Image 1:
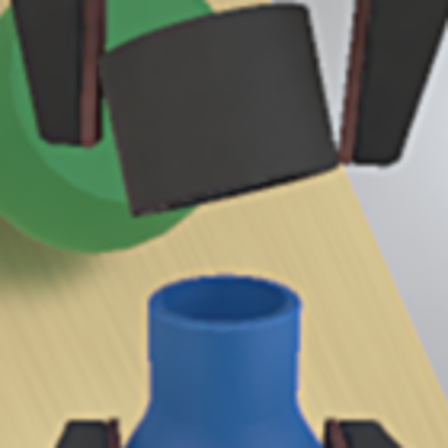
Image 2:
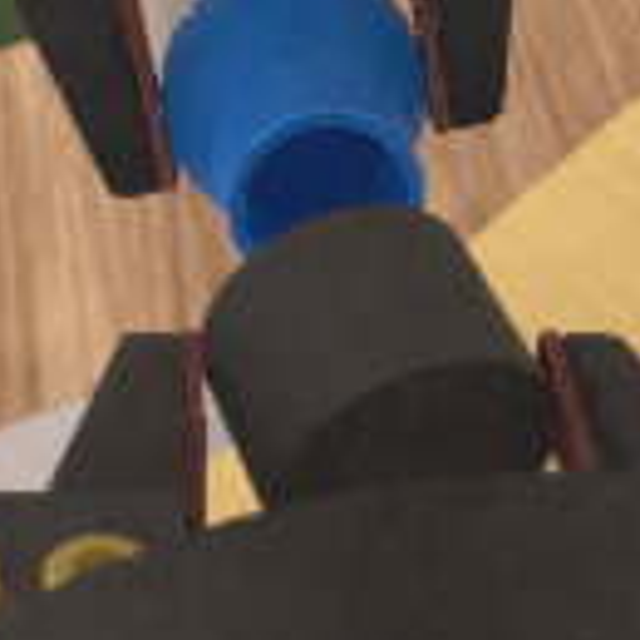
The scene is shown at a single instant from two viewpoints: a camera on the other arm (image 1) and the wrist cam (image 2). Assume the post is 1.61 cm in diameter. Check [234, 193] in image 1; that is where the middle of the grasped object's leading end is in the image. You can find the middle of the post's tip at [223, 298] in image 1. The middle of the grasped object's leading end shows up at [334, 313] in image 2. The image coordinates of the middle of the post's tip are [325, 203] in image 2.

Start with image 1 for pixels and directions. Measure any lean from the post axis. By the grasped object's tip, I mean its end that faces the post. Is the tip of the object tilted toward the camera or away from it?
toward
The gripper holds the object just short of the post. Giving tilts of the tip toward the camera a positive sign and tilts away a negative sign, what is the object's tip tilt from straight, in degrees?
+18°
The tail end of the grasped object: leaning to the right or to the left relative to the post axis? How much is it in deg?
left, 12°
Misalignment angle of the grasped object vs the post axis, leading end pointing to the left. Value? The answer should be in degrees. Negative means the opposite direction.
-12
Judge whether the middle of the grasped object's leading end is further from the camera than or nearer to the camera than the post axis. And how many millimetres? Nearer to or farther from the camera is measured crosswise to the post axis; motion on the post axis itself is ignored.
further, 4.2 mm
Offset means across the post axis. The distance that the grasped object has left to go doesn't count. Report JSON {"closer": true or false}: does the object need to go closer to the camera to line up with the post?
{"closer": true}
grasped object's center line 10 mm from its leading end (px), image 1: [214, 97]
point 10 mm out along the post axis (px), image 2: [343, 262]
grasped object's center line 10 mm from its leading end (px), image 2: [383, 409]
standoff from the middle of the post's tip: 10.0 mm
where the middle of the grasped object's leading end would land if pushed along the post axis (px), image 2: [317, 251]
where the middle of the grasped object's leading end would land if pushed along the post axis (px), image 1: [232, 284]
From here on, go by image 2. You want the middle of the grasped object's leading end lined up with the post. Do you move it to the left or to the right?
right
